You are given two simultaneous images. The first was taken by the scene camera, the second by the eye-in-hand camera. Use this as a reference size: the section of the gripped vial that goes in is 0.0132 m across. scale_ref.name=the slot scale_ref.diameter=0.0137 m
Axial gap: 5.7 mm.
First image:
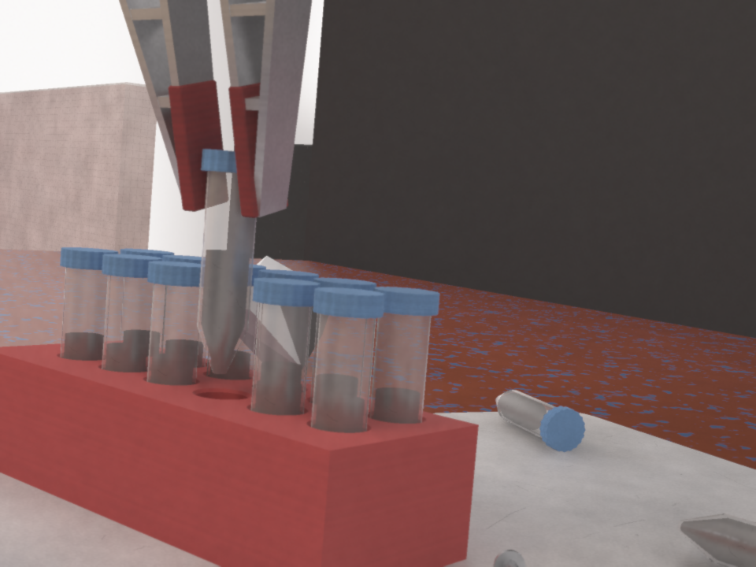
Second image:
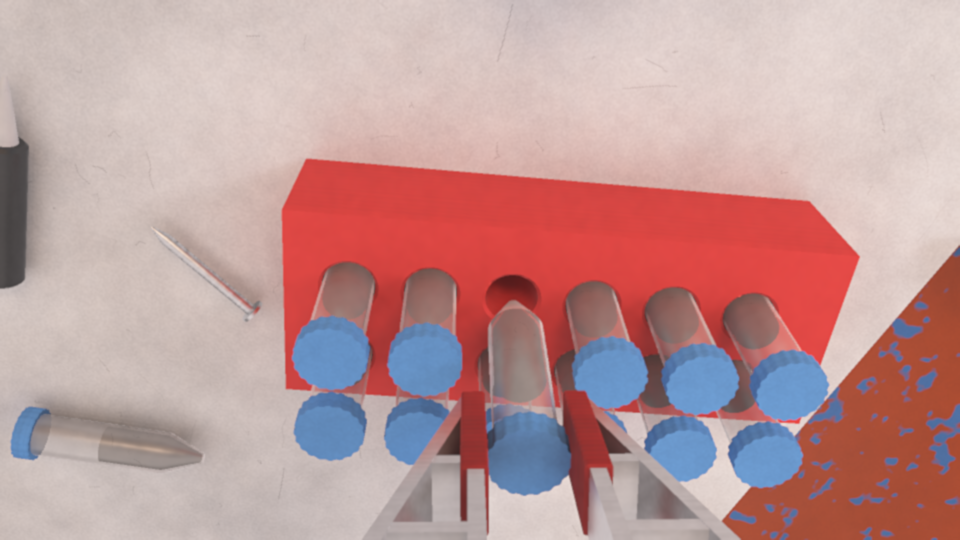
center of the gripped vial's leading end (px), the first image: (219, 373)
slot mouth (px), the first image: (222, 393)
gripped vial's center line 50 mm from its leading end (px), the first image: (233, 181)
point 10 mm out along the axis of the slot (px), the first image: (224, 356)
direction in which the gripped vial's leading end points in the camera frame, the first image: [-0.08, 0.99, 0.08]
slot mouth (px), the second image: (511, 299)
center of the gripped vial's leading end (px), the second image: (513, 305)
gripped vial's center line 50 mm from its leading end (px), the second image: (526, 437)
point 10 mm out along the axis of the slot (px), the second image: (513, 320)
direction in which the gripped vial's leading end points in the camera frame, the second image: [-0.02, -0.48, 0.88]
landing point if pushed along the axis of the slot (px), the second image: (511, 294)
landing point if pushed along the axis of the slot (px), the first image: (217, 394)
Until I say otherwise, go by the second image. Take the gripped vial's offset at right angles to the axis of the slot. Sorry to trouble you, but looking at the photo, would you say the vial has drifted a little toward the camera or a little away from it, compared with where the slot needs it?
toward
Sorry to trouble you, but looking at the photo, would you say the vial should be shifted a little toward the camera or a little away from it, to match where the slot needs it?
away
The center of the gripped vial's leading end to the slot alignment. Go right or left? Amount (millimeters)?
left, 0.2 mm
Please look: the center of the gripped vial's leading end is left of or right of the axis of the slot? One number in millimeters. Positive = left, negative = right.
-0.2
